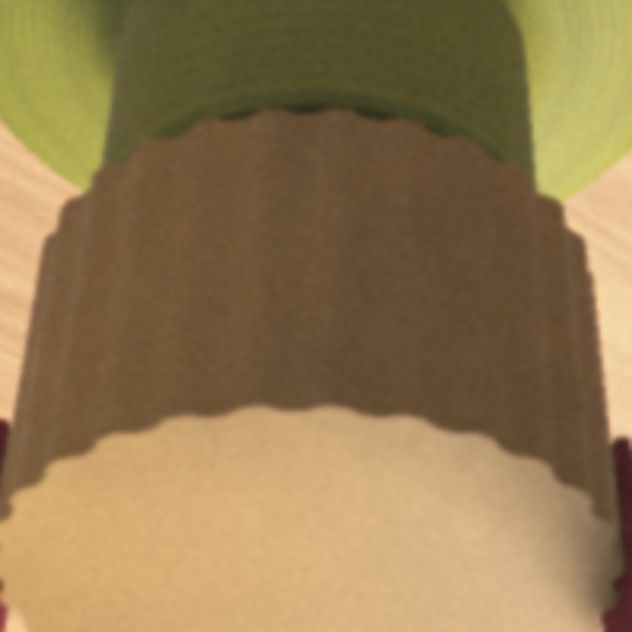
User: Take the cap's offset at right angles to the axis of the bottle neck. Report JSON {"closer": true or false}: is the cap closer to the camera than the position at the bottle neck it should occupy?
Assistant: {"closer": true}
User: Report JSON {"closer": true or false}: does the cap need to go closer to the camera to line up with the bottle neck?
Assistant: {"closer": false}
